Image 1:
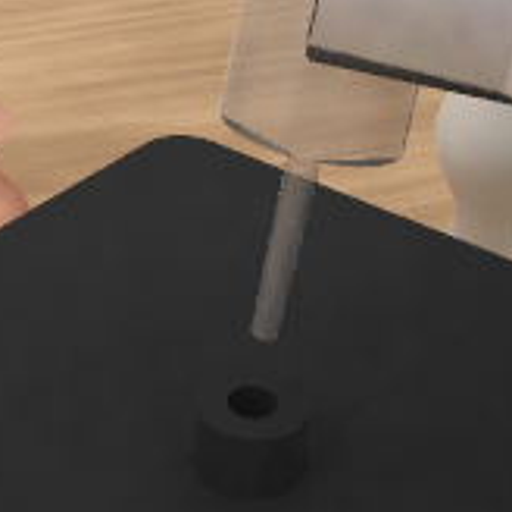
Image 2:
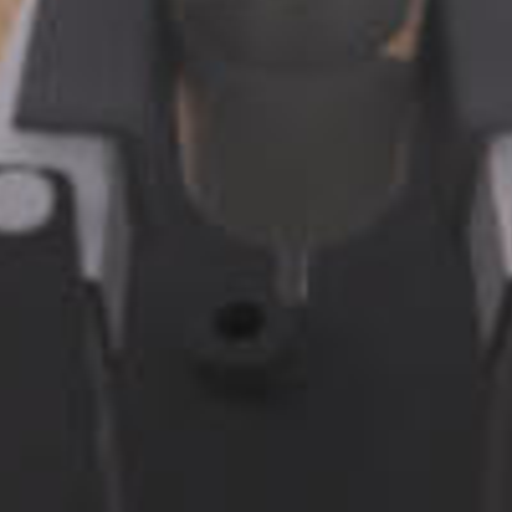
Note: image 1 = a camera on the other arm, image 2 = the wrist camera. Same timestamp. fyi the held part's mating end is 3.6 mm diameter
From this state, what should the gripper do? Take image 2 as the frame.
Swing the held part's rear end 7° left and 9° farther from the camera, pivoting on its tip. Move the held part 6.0 mm left and 1.6 mm farther from the camera. Then push it straight in.
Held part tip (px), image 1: x=263, y=334
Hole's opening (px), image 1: x=253, y=402
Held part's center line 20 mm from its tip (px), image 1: x=303, y=164
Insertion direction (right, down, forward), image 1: [-0.05, 0.90, 0.44]
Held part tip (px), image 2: x=292, y=294
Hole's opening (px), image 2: x=238, y=320
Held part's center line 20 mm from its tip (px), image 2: x=294, y=186
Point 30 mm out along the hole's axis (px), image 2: x=183, y=128
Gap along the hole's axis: 4.4 mm
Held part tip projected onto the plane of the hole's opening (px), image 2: x=298, y=318
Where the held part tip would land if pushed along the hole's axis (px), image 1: x=261, y=367
